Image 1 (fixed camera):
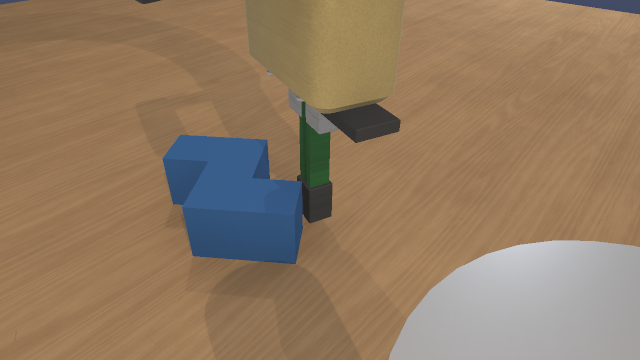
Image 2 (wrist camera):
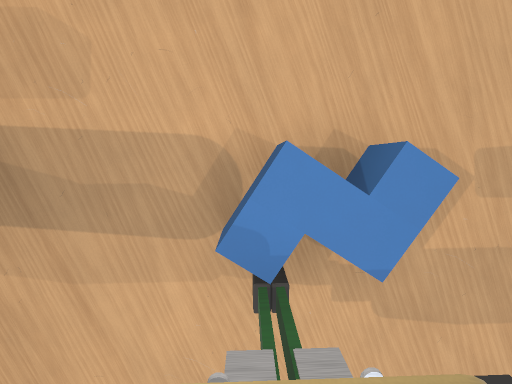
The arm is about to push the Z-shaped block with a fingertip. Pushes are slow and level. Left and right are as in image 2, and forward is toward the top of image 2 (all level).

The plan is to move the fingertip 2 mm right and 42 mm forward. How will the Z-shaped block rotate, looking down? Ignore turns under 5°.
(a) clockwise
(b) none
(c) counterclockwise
a
